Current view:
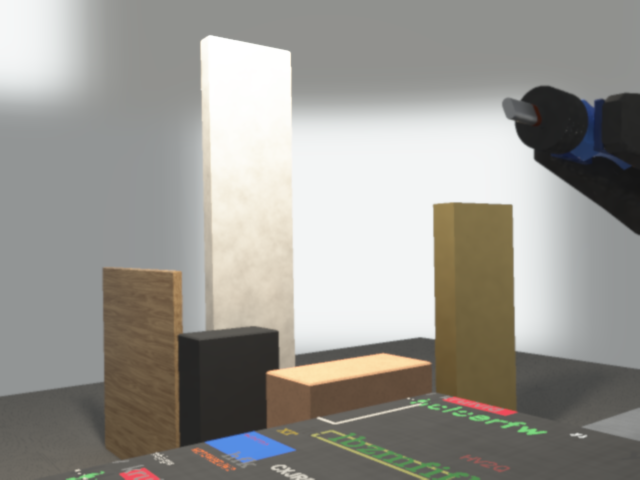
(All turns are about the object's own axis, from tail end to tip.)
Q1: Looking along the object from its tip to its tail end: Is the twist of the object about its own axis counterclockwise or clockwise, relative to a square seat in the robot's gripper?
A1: Counterclockwise
